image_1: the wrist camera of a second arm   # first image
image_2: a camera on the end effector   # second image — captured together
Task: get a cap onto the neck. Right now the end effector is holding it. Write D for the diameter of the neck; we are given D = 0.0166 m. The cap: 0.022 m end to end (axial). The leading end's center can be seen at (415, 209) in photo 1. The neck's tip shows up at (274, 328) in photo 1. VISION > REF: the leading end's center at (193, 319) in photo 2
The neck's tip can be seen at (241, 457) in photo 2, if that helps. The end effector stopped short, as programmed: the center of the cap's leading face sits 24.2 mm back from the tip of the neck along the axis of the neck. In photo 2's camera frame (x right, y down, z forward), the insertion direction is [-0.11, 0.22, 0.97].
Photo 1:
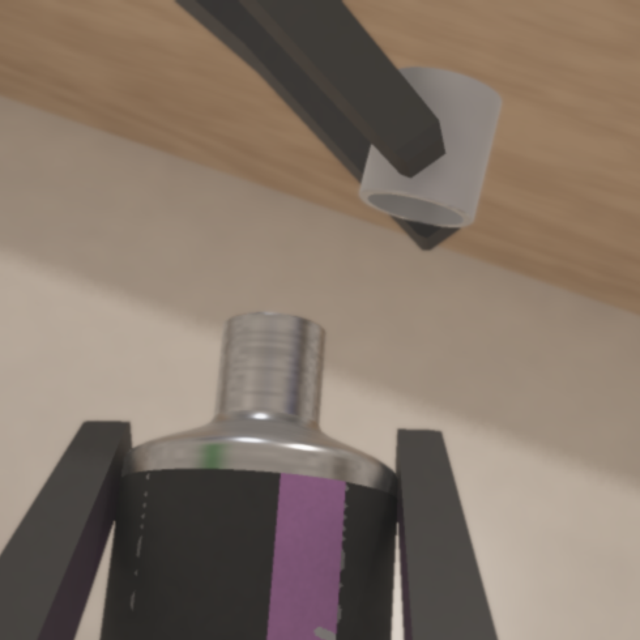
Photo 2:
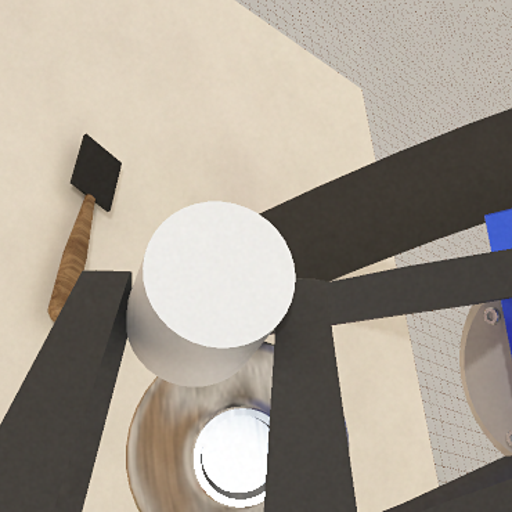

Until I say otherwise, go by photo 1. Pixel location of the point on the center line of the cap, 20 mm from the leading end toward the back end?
(442, 99)
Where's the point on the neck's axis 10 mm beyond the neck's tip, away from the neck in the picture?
(280, 270)
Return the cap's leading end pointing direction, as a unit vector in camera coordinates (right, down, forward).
[-0.24, 0.97, -0.09]
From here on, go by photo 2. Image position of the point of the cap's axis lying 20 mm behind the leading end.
(218, 276)
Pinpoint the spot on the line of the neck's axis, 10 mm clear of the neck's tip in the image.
(243, 460)
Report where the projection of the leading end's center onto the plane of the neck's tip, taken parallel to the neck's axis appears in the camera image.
(196, 330)
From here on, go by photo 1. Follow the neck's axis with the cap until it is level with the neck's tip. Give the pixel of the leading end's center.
(409, 344)
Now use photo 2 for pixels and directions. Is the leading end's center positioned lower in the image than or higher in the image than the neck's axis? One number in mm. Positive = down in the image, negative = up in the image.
-20.8
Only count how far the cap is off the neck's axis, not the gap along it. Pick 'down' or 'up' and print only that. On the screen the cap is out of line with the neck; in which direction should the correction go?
down
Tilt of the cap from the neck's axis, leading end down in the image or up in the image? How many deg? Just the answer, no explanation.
Down, 12 degrees
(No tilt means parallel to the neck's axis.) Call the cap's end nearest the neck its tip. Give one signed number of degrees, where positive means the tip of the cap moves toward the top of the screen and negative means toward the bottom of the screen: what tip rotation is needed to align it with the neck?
12
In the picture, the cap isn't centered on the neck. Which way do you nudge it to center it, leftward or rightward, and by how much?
Rightward, 8.1 mm
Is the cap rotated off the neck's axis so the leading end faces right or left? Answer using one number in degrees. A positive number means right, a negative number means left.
-10
